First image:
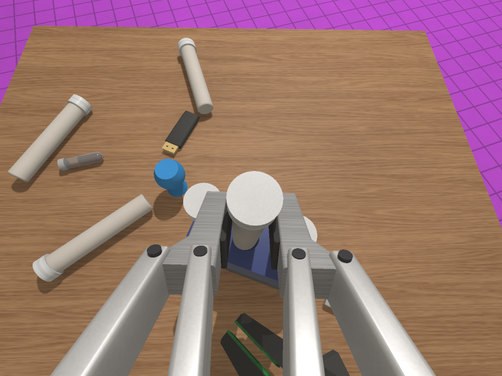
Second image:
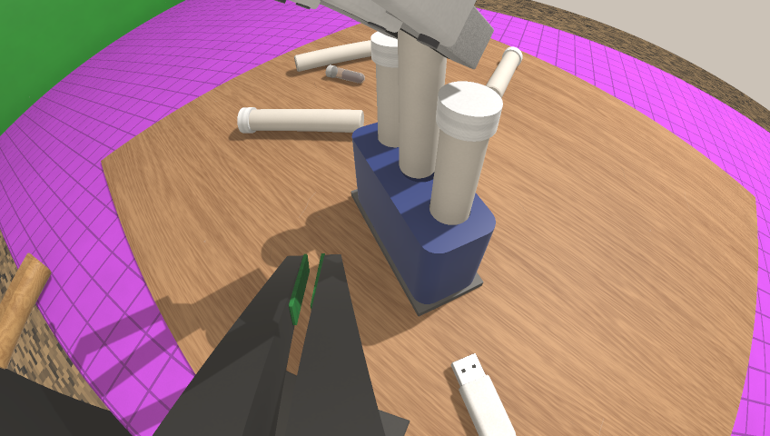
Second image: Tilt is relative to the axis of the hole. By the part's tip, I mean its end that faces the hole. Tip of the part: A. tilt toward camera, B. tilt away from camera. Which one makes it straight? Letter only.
A
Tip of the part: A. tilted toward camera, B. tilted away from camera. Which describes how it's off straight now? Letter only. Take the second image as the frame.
B
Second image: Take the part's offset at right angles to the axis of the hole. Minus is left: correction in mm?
1.2 mm
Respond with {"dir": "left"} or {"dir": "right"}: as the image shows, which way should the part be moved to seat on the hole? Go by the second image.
{"dir": "right"}
